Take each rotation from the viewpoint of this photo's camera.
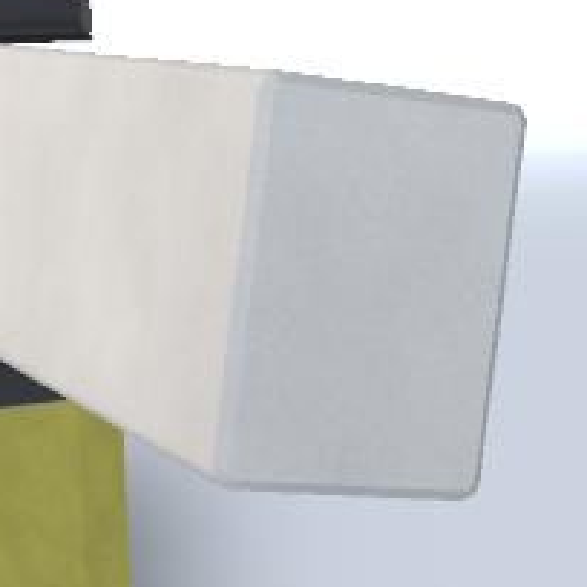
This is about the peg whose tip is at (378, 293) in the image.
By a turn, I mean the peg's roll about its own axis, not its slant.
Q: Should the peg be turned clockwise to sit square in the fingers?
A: no
